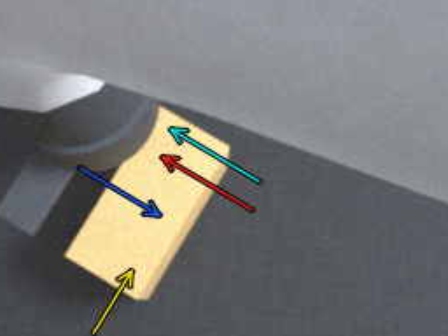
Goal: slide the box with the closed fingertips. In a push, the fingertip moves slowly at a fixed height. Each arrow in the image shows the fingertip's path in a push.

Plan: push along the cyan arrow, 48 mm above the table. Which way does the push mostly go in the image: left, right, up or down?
left

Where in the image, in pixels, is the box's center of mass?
[152, 208]

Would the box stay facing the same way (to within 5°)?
No.
